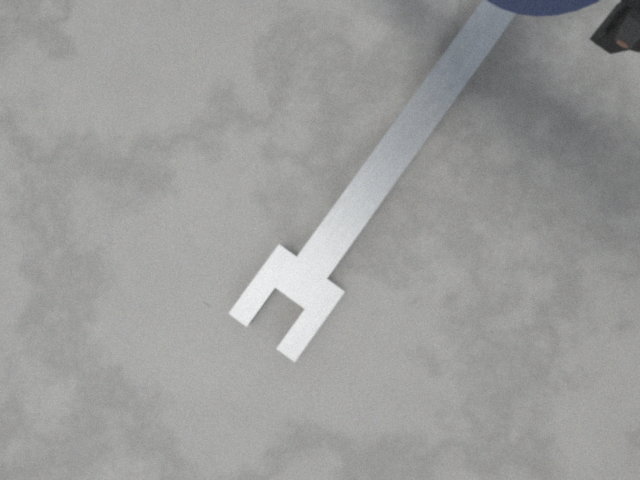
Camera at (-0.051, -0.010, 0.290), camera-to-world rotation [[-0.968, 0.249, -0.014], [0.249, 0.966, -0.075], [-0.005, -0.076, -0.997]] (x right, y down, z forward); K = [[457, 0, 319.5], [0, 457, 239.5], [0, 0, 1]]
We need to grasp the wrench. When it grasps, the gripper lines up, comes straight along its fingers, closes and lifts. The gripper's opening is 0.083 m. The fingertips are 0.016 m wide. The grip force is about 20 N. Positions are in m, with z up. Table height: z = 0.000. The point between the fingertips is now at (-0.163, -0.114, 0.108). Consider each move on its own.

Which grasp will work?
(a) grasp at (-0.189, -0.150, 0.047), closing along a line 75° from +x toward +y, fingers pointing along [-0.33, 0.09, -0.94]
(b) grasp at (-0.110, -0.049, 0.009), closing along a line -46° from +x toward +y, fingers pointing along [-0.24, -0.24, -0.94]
(b)

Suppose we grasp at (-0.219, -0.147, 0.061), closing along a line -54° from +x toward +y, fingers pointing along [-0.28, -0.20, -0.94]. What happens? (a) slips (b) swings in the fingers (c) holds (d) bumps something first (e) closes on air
e

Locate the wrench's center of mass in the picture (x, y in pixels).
(377, 177)

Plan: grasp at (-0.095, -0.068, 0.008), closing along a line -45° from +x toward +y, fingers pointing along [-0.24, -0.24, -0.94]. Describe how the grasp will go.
It's held firmly, and lifts cleanly.

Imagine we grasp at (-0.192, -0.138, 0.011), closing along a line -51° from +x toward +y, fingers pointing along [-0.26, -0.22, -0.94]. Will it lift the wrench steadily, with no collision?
No

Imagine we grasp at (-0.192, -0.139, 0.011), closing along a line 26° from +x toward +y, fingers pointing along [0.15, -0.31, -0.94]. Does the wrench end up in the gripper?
No

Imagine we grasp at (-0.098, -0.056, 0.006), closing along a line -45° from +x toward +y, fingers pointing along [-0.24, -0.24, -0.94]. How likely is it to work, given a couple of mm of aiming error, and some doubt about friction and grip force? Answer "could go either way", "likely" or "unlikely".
likely

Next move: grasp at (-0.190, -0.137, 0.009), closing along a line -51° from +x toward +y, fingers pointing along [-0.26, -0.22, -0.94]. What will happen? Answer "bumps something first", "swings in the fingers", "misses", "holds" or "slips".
swings in the fingers
